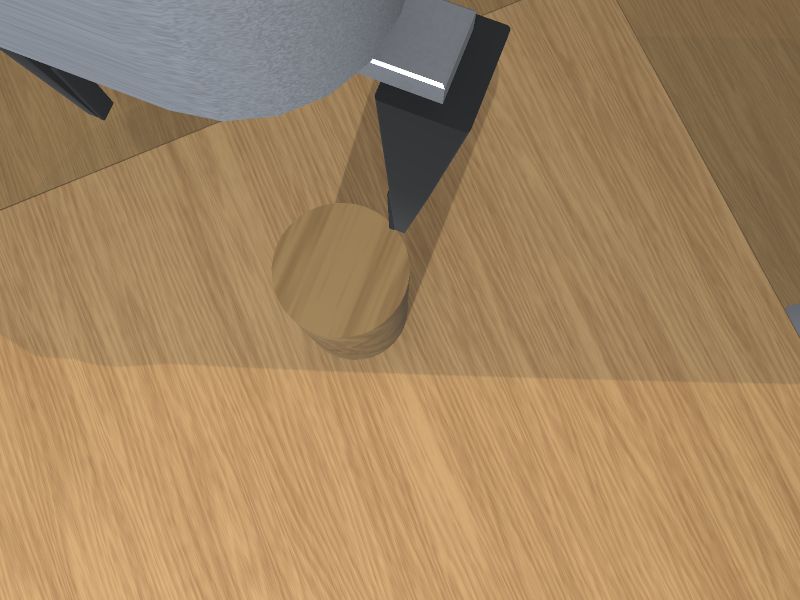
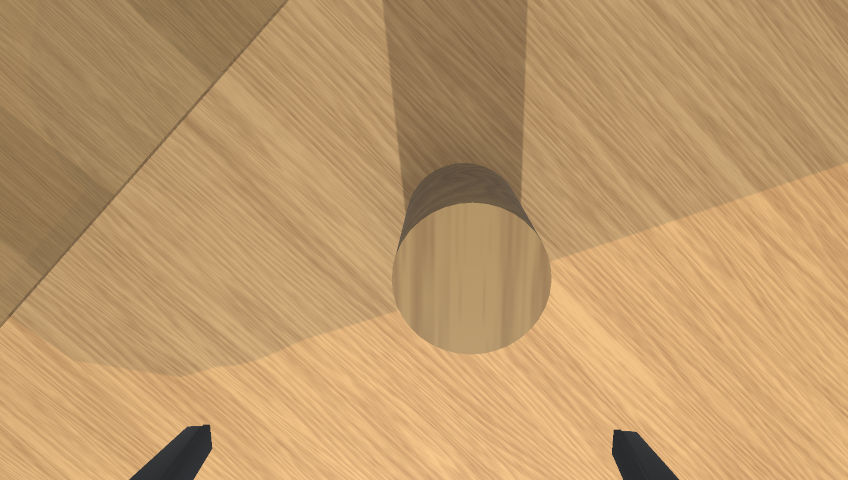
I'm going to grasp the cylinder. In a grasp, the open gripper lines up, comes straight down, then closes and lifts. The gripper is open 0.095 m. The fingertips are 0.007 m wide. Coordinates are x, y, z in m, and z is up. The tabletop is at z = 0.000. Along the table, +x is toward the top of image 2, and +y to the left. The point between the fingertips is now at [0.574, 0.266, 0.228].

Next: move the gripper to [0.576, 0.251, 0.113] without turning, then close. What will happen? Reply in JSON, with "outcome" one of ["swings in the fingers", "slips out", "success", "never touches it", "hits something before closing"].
{"outcome": "never touches it"}
